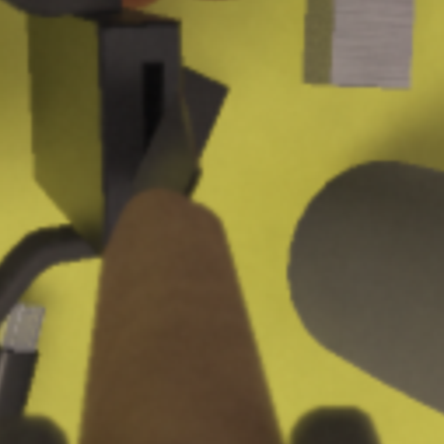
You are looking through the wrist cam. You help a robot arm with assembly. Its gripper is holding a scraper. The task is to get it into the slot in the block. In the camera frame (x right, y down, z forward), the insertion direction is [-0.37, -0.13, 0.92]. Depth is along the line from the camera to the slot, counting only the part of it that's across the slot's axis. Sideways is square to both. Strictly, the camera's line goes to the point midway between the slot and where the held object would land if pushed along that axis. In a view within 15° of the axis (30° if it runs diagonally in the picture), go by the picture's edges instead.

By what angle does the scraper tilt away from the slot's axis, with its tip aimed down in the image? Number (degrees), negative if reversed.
-9
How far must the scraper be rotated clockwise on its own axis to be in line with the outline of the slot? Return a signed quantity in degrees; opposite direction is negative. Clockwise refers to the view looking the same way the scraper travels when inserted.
-26
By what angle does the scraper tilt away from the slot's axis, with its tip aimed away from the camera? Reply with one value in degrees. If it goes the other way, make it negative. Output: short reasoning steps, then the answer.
Tip at (155, 135)
50 mm back along its center line: (160, 201)
If it were straight, that would be at (252, 193)
The difference has a component of 70.3 px toward the camera
At about 5.9 px/mm, that's 70.3 / 5.9 = 11.9 mm
Its rear end leans asin(11.9 / 50) = 14° that way, so its tip points away from the camera
So: 14
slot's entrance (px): (154, 124)
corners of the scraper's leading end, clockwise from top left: (177, 86), (179, 87), (134, 184), (132, 183)
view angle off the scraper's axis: 12°
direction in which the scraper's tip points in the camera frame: [-0.09, -0.15, 0.99]
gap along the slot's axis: 1.6 mm
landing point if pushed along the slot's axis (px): (153, 134)
